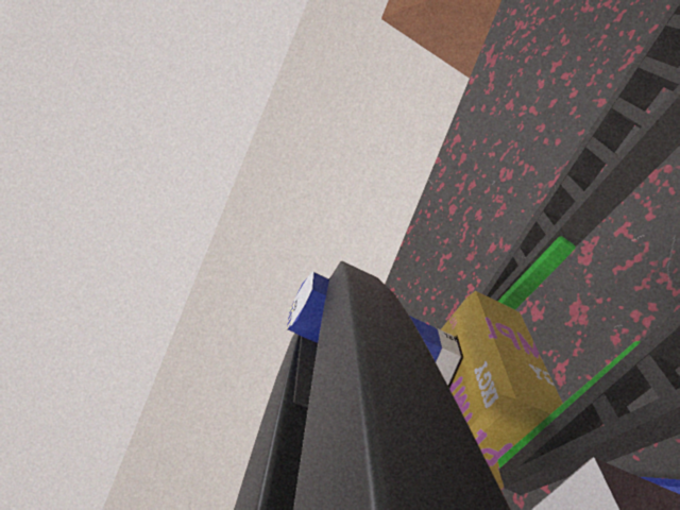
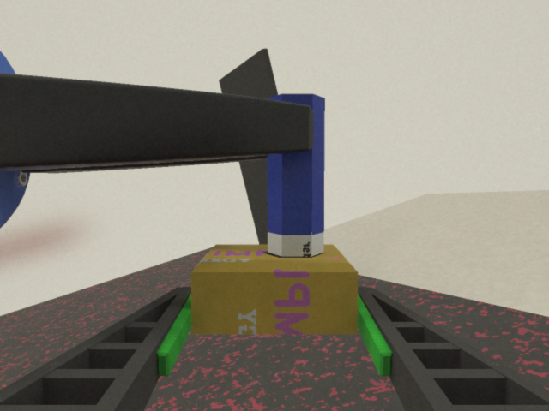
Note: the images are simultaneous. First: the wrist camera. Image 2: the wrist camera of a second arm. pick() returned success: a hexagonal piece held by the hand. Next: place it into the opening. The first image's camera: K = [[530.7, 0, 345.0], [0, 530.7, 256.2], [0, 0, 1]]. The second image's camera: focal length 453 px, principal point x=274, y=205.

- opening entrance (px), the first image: x=443, y=365
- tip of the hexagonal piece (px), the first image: x=443, y=363
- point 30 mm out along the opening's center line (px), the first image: x=335, y=318
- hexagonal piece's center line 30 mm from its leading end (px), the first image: x=335, y=316
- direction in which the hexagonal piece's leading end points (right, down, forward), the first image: [0.88, 0.42, 0.24]
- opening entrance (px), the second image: x=293, y=252
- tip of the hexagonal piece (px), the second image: x=295, y=252
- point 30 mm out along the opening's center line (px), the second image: x=294, y=135
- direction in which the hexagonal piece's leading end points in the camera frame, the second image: [0.00, 1.00, 0.07]
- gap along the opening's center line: 0.1 mm
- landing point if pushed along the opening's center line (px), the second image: x=295, y=252
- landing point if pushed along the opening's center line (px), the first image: x=443, y=363
